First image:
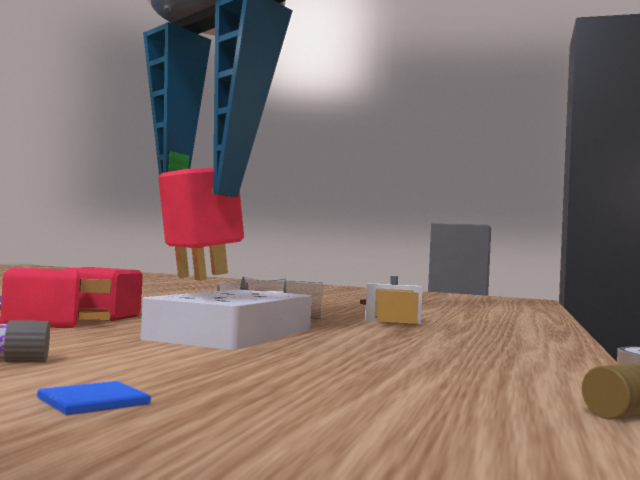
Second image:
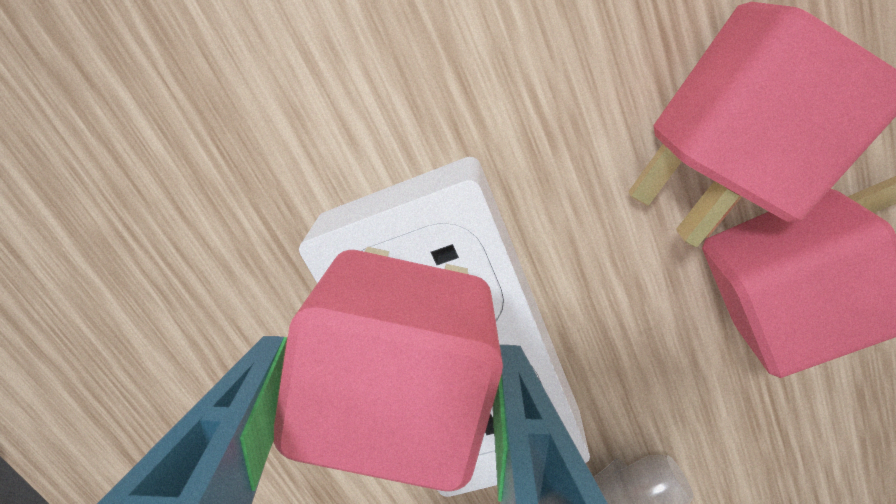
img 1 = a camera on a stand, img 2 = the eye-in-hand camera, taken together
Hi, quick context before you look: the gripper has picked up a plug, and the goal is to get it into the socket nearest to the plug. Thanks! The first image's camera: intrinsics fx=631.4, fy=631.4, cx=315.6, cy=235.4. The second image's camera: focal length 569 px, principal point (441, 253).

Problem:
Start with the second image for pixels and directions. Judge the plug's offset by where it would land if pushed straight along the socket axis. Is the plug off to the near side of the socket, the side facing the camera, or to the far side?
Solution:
near
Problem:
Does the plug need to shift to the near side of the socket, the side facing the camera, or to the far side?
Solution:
far
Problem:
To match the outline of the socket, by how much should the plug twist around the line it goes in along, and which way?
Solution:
Anticlockwise, 34.7°.
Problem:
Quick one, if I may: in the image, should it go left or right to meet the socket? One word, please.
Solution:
right
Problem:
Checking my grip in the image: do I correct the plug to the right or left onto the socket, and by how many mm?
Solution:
Right, 3.8 mm
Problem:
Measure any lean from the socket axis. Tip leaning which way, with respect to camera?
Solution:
Away from the camera.
